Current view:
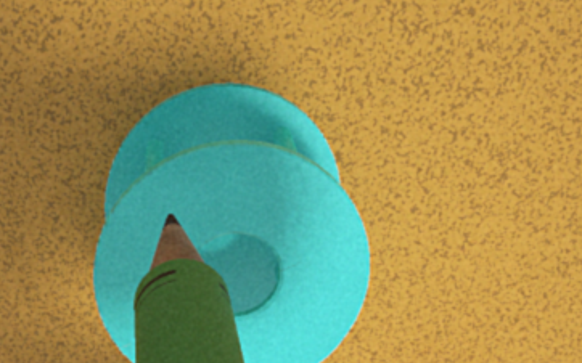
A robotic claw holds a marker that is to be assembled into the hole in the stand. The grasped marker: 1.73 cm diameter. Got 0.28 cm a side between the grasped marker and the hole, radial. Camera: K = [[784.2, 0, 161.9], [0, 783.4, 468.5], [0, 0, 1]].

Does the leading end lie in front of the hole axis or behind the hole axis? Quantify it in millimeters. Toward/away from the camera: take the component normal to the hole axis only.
in front, 23.1 mm
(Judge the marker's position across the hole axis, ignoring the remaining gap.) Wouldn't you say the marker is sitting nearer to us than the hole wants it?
Yes
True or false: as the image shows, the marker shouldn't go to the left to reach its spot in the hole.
True
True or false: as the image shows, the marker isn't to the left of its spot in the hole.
False
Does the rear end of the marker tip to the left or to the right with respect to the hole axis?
right
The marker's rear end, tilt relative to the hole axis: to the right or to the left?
right
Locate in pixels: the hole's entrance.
(234, 278)
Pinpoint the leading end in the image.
(170, 217)
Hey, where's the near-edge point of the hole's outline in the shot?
(232, 235)
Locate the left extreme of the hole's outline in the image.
(188, 282)
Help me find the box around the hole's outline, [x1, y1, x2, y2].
[188, 235, 279, 318]
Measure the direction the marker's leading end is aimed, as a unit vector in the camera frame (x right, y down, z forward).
[-0.04, -0.64, 0.77]
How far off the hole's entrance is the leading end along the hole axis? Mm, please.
13.6 mm
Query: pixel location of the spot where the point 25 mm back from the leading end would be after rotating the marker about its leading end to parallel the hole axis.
(170, 270)
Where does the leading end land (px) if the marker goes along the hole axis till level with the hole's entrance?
(170, 193)
